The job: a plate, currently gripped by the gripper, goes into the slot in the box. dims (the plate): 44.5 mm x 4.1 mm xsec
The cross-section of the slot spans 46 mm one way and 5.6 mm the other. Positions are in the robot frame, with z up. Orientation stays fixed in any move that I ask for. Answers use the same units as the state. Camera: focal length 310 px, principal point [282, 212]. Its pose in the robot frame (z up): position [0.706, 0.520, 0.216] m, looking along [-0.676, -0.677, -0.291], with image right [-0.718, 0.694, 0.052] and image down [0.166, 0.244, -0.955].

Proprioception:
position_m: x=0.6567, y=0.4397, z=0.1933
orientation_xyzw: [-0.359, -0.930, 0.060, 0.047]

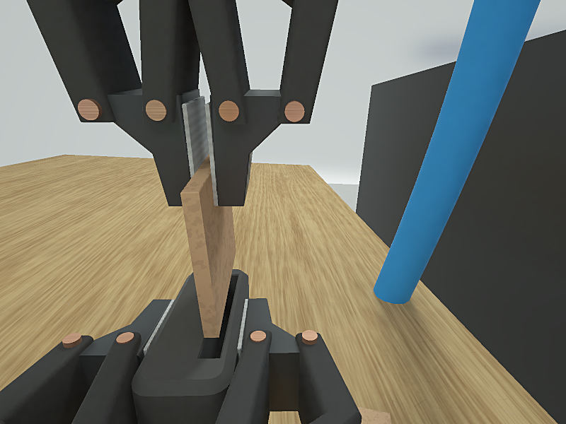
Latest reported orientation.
[-0.359, -0.930, 0.060, 0.047]

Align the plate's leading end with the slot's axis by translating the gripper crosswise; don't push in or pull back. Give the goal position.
x=0.6587, y=0.4420, z=0.1933
